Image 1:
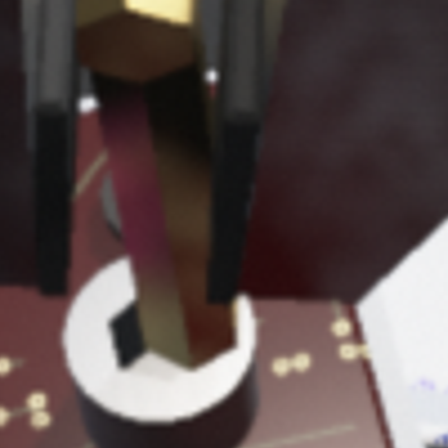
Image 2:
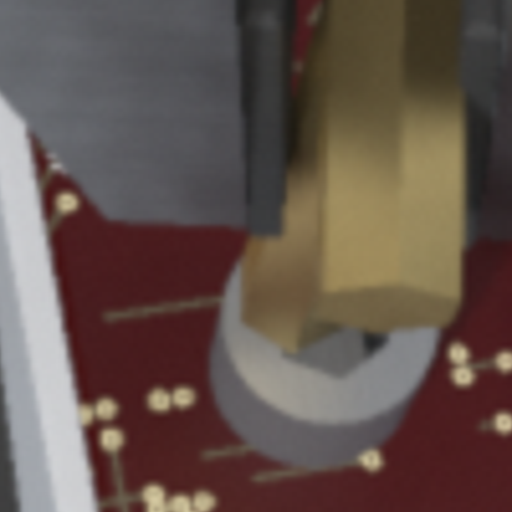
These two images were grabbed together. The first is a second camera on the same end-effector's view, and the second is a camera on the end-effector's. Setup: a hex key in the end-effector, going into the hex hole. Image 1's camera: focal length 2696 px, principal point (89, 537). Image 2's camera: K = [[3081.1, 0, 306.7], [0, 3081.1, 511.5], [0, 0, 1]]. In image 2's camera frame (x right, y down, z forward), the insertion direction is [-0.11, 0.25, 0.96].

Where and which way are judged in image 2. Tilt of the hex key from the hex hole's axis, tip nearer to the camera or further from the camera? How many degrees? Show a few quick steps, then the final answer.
If it were straight, the hex key would be seen about 19° from end-on
It's seen about 20° from end-on
Its tail end leans 20 - 19 = 1° further from the camera, so its tip points nearer to the camera
Final answer: Nearer, 1°
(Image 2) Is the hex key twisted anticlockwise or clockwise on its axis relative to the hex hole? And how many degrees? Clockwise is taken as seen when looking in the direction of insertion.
Clockwise, 12°
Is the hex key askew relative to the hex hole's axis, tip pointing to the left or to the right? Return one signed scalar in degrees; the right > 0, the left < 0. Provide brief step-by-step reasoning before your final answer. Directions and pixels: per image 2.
Tip at (292, 298)
30 mm back along its center line: (375, 73)
If it were straight, that would be at (363, 74)
The difference has a component of 11.0 px to the right
At about 23.47 px/mm, that's 11.0 / 23.47 = 0.5 mm
Its tail end leans asin(0.5 / 30) = 1° that way, so its tip points to the left
Final answer: -1
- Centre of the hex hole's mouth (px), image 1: (159, 334)
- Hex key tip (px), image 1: (193, 328)
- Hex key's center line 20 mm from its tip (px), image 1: (163, 152)
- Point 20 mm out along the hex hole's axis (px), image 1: (131, 160)
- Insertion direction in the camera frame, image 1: [0.10, 0.40, 0.91]
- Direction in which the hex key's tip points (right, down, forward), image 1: [0.11, 0.39, 0.91]
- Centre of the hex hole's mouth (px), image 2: (330, 319)
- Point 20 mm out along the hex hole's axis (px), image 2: (378, 185)
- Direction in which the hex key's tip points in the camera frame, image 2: [-0.12, 0.25, 0.96]
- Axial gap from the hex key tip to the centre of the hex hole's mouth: 1.6 mm
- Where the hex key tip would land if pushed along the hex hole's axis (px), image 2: (289, 308)
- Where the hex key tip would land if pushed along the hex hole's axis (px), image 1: (195, 341)
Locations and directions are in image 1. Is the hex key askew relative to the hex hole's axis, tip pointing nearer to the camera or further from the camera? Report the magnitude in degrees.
0°
